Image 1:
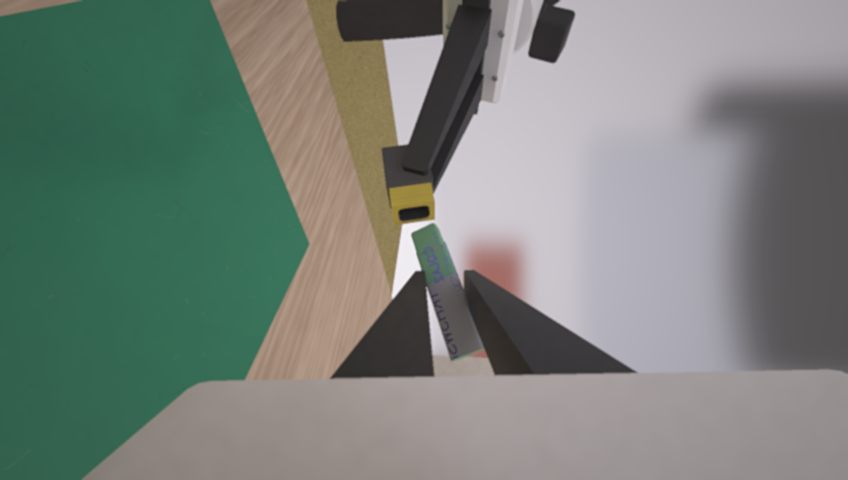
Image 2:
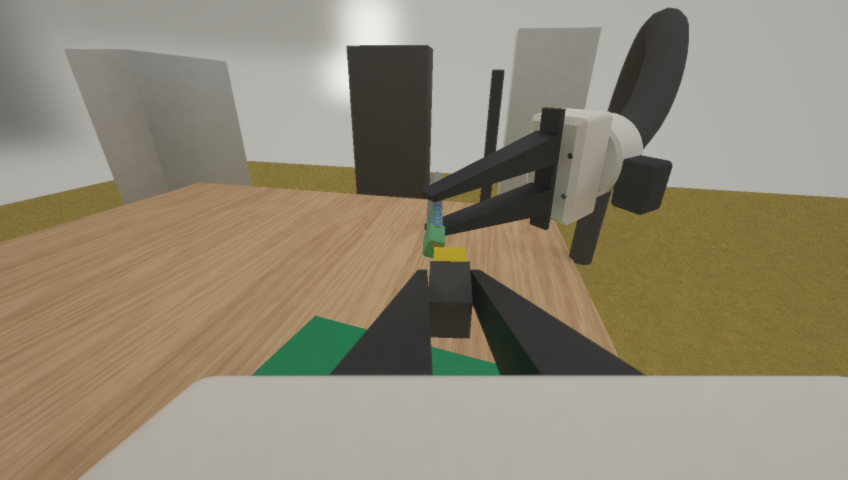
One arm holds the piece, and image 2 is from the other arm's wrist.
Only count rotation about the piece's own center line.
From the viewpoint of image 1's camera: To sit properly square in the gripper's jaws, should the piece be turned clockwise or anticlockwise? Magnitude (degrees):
Clockwise, 21 deg

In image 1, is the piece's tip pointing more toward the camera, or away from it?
Away

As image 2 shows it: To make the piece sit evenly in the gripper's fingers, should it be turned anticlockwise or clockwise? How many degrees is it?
Anticlockwise, 21 deg
